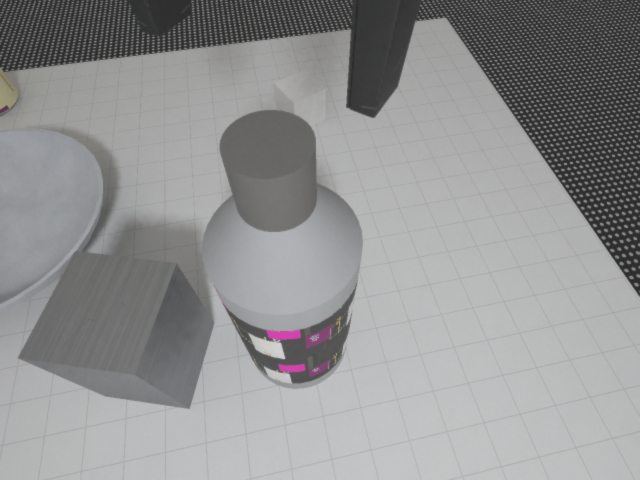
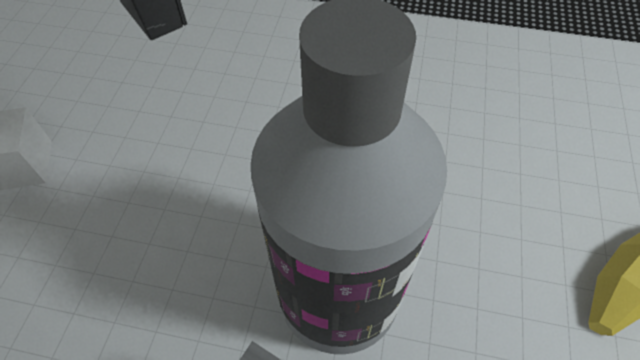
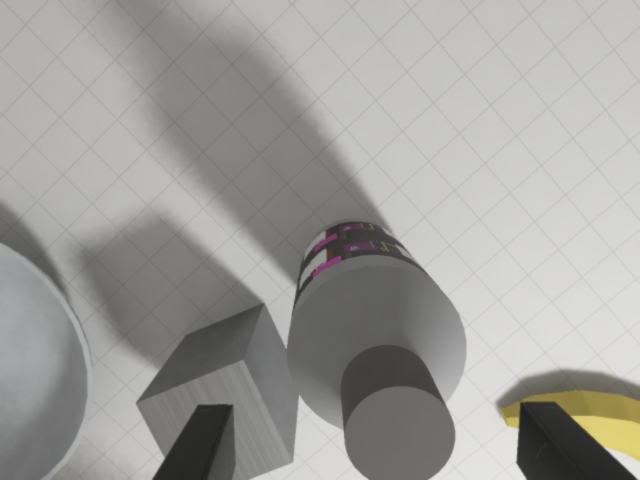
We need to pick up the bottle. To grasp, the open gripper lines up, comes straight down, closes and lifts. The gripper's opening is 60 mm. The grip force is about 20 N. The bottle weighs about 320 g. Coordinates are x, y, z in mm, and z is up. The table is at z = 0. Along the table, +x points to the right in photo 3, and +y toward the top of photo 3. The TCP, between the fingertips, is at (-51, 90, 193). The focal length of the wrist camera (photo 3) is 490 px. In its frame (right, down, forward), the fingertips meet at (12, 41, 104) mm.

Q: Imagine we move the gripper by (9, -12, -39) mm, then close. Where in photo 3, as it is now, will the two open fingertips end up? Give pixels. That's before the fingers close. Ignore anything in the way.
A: (290, 396) and (493, 394)

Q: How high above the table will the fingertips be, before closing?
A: 153 mm

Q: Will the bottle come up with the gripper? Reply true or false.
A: true

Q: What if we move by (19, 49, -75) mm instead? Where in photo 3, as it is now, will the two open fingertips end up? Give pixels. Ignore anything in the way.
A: (323, 180) and (498, 178)

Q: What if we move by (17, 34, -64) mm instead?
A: (318, 230) and (500, 228)

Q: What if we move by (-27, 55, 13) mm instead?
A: (45, 176) and (407, 172)

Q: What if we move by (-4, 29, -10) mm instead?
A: (217, 291) and (489, 288)
